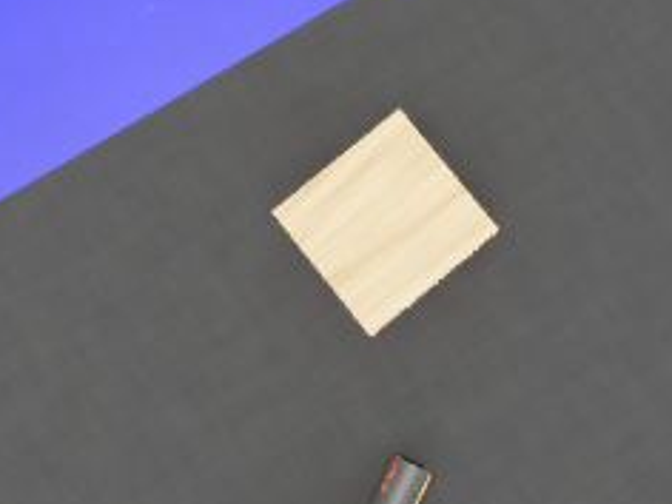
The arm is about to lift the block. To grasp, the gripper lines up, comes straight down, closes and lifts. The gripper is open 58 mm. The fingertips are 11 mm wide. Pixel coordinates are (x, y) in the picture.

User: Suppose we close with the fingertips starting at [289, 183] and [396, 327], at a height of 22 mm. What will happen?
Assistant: It's held firmly, and lifts cleanly.
